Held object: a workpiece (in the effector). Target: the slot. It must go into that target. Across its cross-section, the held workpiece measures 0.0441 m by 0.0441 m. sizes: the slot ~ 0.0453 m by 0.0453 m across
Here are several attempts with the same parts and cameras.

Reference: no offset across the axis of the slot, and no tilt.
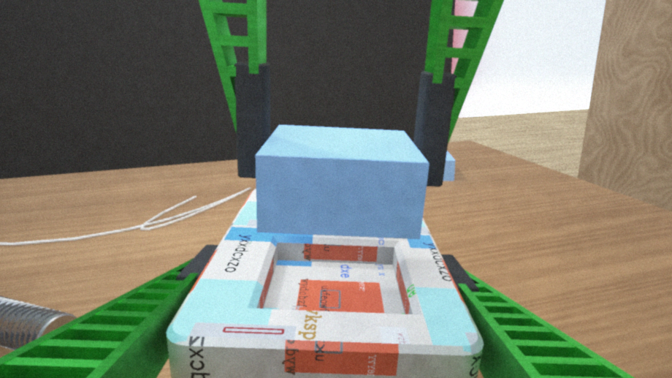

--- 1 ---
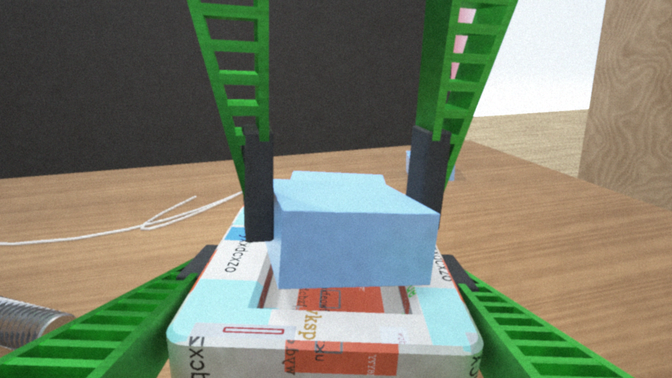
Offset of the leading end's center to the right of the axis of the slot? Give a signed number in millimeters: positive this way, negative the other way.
+0.6

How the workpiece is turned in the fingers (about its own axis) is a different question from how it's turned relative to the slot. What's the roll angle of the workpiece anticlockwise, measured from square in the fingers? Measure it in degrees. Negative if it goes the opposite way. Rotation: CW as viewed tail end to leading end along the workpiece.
+0.2

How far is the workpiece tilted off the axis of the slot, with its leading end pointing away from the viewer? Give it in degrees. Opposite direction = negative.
-7.4

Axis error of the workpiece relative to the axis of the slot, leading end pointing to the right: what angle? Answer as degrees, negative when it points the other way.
-2.3

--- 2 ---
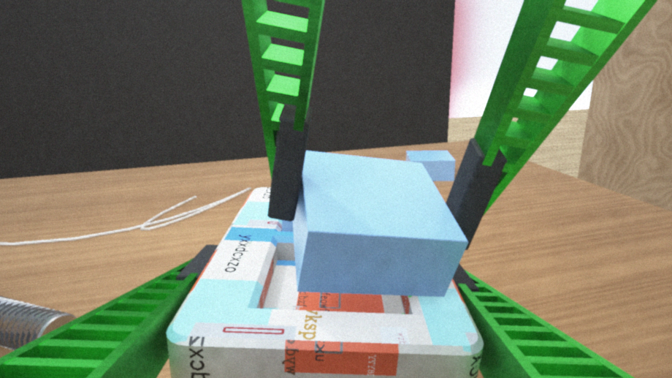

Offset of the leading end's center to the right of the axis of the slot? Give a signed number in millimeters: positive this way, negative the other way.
+7.7

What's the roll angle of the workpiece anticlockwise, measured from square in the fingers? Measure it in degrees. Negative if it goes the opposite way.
+9.0

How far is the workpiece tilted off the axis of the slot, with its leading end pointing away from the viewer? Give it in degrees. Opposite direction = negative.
+12.8

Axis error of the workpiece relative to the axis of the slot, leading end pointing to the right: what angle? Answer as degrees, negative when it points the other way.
-8.5
